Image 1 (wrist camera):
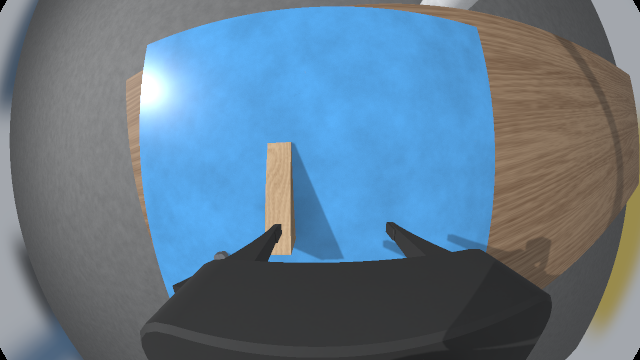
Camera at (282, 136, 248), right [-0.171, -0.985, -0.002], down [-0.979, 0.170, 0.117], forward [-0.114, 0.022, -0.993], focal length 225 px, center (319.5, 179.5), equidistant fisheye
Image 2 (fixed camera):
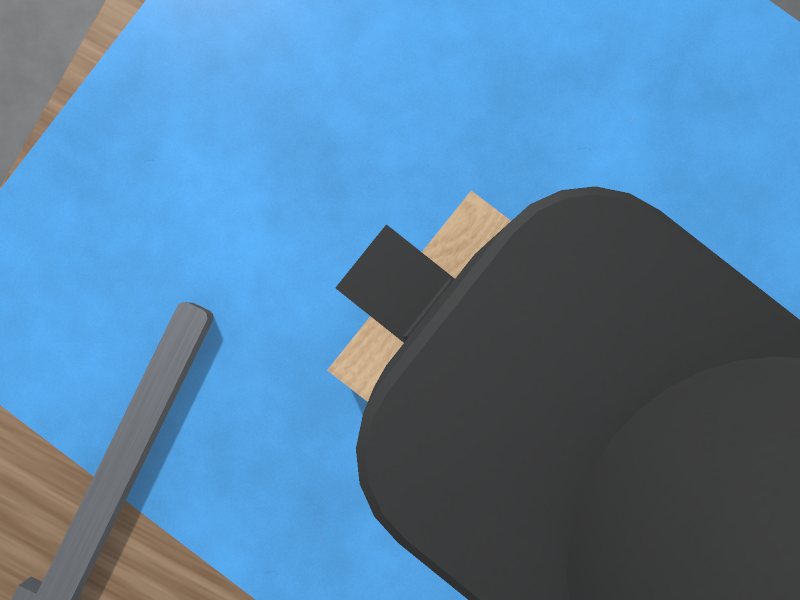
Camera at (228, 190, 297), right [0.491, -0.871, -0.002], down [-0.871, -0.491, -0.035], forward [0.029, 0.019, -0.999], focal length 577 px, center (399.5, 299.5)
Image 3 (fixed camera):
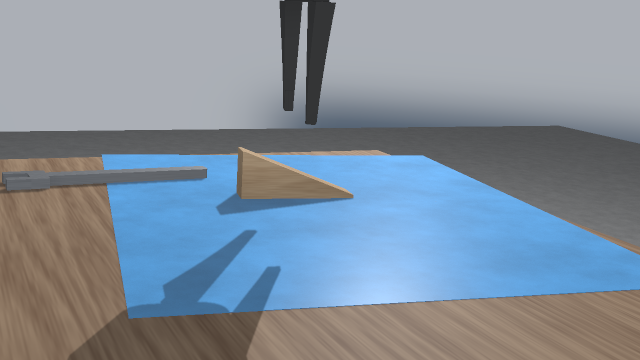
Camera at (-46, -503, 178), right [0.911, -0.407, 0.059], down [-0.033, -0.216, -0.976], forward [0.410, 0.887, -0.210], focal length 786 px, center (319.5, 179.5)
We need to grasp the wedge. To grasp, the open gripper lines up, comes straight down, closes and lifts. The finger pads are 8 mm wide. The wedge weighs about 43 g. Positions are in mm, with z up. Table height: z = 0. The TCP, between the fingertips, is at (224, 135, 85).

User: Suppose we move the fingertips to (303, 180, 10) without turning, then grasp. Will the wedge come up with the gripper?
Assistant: No.
